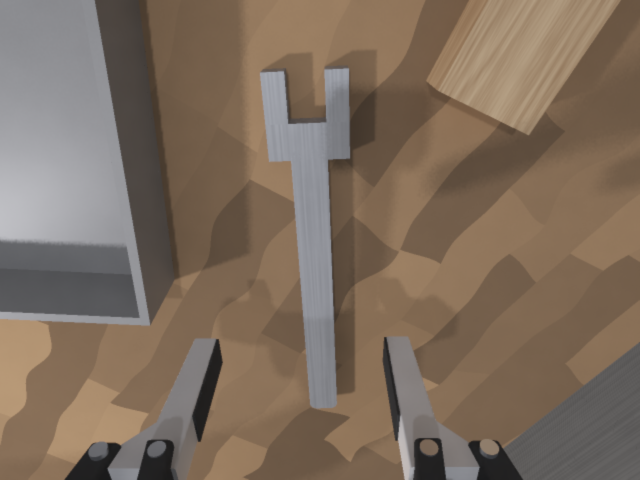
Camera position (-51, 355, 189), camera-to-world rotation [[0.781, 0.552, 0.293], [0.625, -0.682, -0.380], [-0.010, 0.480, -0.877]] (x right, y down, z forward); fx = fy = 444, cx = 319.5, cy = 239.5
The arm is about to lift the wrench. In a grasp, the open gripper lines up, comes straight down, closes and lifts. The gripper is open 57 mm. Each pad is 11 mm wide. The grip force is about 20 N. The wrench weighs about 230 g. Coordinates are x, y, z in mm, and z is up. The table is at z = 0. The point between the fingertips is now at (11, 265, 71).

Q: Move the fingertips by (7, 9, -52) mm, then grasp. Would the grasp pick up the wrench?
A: No.

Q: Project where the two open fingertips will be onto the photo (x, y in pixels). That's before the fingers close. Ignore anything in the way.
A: (269, 265) and (395, 263)

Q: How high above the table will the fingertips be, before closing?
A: 18 mm
